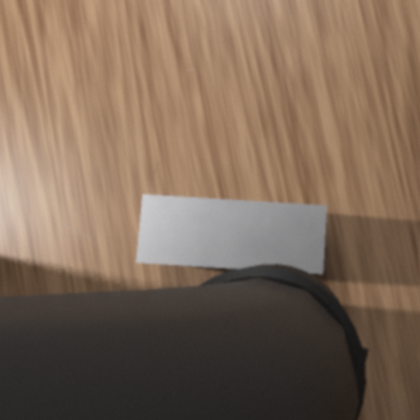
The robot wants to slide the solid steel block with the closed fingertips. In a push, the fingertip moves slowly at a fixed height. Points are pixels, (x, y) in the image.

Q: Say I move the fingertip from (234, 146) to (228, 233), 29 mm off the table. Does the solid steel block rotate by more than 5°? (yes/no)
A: yes
